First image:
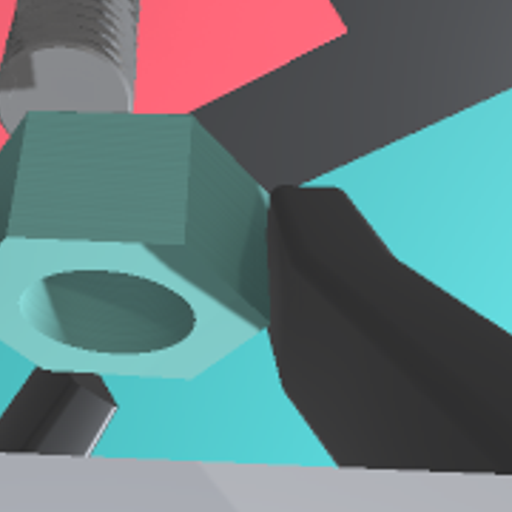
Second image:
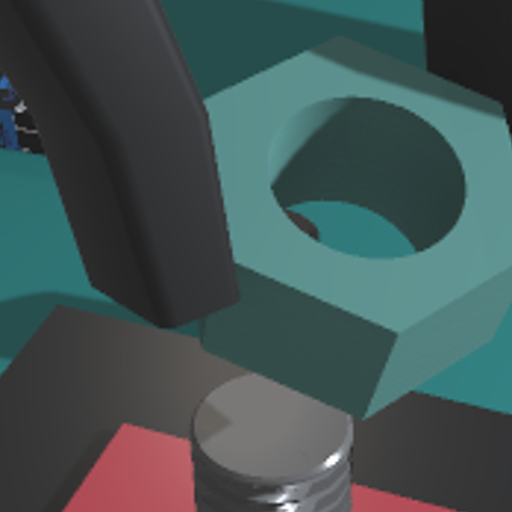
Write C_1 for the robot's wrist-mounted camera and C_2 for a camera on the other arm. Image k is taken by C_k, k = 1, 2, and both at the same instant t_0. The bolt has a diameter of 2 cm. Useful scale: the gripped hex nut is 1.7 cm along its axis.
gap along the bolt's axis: 18.1 mm
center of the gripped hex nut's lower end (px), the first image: (119, 190)
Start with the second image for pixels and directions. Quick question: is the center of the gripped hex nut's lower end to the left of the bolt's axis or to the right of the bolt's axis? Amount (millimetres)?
right, 7.5 mm
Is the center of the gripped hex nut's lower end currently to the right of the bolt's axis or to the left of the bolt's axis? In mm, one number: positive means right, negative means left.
7.5
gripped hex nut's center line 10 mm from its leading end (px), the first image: (112, 261)
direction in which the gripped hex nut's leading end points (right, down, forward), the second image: [-0.15, 0.46, 0.88]
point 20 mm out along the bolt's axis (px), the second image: (267, 285)
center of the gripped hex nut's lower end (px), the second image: (336, 274)
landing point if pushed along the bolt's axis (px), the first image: (125, 111)
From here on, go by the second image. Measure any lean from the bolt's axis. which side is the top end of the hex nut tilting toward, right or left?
right
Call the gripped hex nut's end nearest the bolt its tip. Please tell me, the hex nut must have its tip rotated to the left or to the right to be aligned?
To the right.
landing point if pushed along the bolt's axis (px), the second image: (334, 396)
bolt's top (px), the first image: (62, 104)
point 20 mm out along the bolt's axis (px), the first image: (48, 191)
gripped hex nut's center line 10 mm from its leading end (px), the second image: (353, 218)
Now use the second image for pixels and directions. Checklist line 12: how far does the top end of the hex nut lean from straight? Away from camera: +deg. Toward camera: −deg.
-18°
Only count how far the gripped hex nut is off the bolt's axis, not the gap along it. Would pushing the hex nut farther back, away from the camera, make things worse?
Yes
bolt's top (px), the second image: (271, 422)
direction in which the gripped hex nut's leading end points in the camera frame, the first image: [0.12, -0.78, 0.61]
